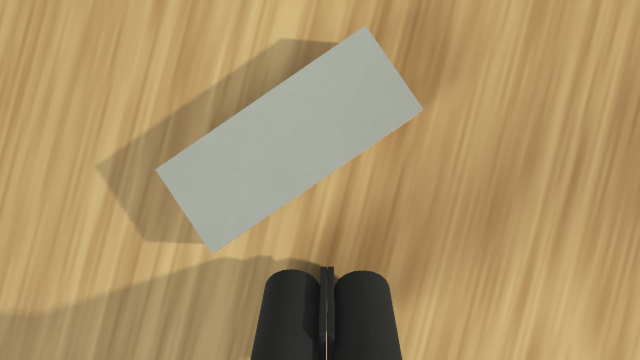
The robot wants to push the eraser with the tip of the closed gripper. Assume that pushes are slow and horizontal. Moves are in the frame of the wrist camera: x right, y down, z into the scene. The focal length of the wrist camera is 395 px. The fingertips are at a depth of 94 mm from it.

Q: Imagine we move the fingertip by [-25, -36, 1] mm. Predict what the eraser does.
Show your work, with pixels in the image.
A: The push goes from [327, 294] to [225, 144].
In the image, it goes mostly up.
The center of mass is at [291, 142].
The push's line passes left of the center of mass.
Pushing up, left of the center of mass, turns it clockwise.
Answer: It slides, and turns clockwise by about 50° (seen from above).

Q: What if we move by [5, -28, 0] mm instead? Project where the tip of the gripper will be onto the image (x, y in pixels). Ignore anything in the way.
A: [347, 175]

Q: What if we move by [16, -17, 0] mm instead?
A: [393, 221]

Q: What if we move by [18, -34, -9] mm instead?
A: [412, 147]
